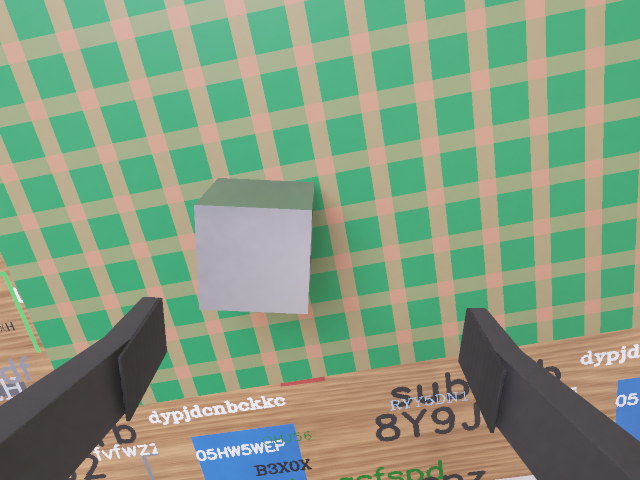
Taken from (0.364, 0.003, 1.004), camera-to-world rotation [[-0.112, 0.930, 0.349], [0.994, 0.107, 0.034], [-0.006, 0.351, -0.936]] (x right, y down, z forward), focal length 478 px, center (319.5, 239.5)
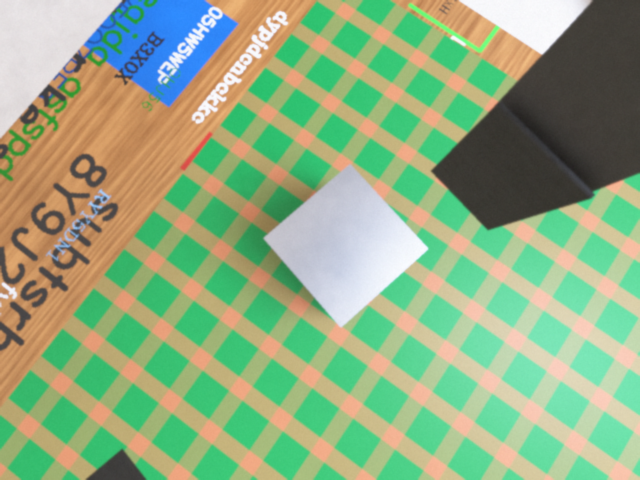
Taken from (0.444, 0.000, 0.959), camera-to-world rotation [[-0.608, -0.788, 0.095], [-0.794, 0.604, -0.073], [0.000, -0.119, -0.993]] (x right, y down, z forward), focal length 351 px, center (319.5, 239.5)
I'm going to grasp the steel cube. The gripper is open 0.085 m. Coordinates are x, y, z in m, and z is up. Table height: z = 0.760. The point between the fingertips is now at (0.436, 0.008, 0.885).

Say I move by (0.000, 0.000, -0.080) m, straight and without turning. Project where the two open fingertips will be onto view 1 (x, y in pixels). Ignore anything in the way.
(221, 231) and (412, 238)

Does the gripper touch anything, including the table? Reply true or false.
true
